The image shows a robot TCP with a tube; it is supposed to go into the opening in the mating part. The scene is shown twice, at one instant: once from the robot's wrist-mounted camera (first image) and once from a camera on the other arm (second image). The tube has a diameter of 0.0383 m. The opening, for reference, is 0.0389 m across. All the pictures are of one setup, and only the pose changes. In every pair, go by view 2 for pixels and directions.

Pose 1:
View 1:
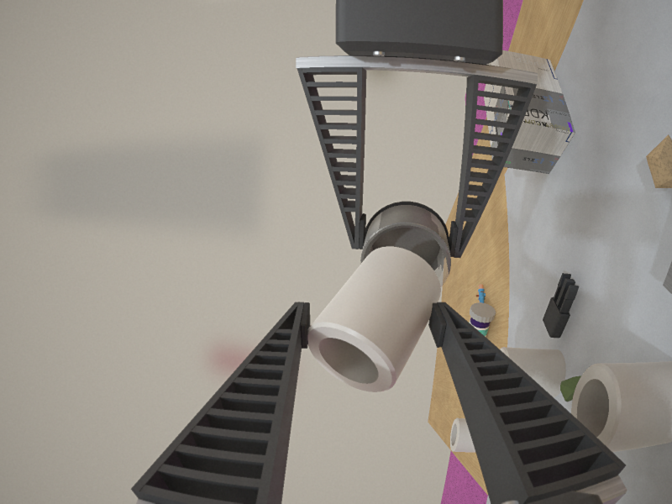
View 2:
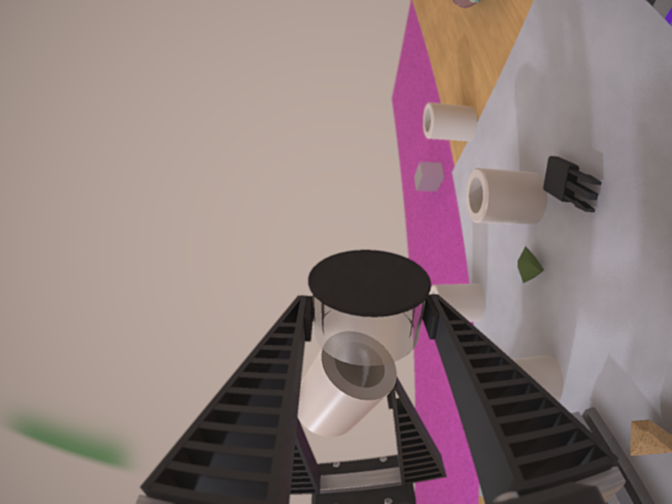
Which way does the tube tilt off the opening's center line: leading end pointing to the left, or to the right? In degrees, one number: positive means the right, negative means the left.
22

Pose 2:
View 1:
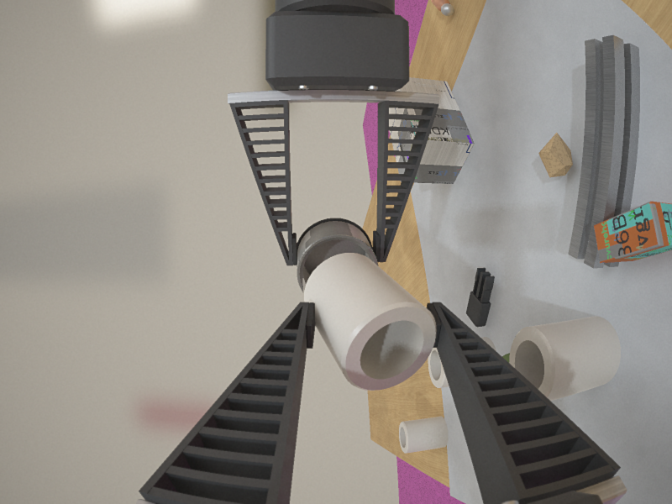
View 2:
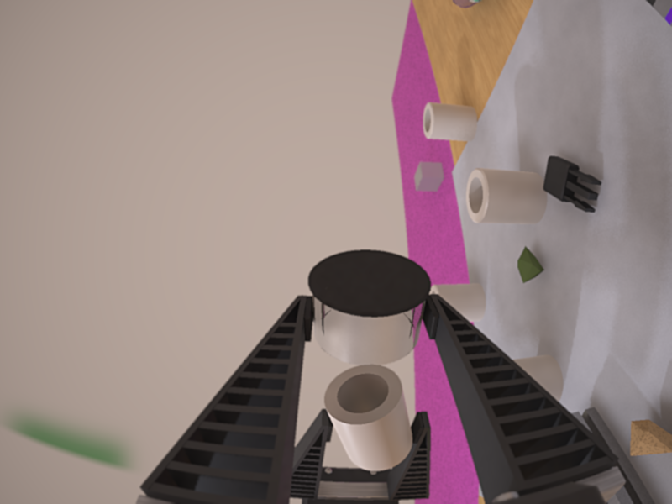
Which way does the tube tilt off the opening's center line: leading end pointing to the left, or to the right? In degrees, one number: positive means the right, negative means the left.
-15
